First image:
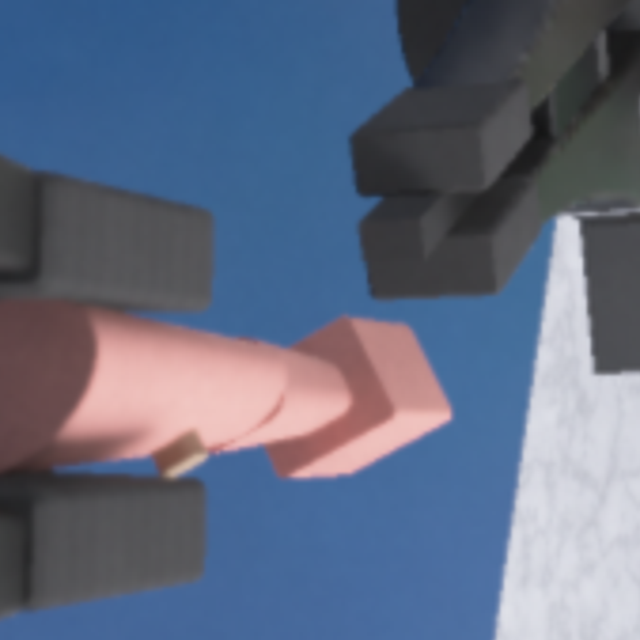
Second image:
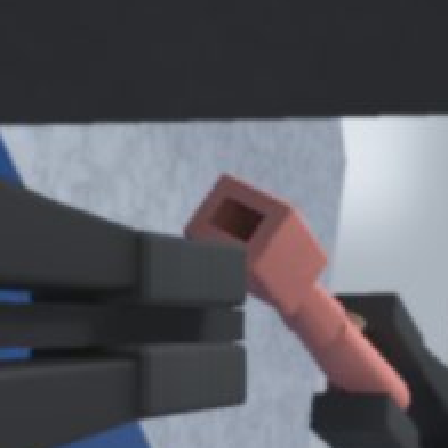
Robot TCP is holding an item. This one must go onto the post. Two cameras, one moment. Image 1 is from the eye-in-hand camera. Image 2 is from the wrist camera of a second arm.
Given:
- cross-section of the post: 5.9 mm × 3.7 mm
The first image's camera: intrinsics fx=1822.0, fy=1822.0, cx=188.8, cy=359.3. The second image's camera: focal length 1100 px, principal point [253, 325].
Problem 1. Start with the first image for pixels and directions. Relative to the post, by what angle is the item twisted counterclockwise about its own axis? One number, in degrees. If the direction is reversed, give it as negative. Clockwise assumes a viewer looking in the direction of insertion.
27.3
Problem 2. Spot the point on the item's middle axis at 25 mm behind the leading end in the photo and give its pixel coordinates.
[263, 396]
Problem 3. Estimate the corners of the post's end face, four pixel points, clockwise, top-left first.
[357, 223], [420, 219], [425, 258], [362, 262]
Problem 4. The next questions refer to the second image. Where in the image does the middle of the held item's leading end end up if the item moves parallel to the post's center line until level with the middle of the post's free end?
[212, 214]
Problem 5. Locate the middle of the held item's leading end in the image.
[236, 219]
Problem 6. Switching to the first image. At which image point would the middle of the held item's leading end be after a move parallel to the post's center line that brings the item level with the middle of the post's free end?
[395, 374]
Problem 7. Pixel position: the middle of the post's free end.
[391, 240]
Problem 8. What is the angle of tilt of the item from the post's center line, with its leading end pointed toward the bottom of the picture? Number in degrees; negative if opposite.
20.7
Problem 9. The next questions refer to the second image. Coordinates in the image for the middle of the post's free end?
[221, 325]
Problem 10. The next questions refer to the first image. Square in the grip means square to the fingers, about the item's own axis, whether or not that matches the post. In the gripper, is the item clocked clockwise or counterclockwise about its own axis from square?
Counterclockwise
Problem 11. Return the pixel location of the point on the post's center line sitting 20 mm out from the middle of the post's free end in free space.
[327, 310]
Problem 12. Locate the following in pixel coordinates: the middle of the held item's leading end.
[376, 399]
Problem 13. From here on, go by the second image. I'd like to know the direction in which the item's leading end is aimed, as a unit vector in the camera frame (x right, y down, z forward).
[-0.34, -0.37, -0.86]
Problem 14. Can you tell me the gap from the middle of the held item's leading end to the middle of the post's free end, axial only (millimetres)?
6.5
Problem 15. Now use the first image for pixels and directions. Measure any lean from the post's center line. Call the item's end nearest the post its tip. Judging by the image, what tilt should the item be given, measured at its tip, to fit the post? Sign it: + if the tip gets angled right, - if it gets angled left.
-7.0°
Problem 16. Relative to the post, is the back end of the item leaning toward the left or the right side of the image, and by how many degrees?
Toward the left side, 7.0 degrees
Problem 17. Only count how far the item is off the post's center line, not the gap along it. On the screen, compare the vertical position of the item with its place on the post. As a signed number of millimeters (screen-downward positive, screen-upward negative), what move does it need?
-12.9 mm
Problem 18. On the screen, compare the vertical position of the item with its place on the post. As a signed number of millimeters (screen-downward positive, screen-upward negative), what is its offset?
+12.9 mm
